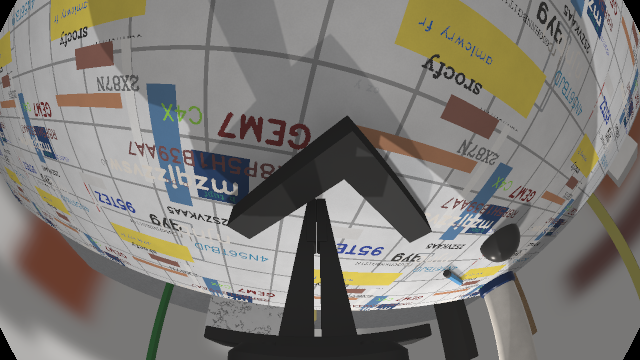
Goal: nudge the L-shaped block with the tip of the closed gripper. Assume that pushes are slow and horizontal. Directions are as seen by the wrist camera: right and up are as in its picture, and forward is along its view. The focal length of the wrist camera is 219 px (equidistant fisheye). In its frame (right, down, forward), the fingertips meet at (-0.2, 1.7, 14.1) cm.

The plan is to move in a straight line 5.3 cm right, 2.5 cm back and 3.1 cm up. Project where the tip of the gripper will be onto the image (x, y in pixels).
(409, 154)

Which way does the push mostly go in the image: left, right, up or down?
right

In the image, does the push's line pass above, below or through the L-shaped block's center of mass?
Through it

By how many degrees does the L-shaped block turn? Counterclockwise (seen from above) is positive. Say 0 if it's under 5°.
0

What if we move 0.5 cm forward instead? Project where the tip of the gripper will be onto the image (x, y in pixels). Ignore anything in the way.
(316, 204)

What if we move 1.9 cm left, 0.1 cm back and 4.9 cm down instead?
(288, 274)
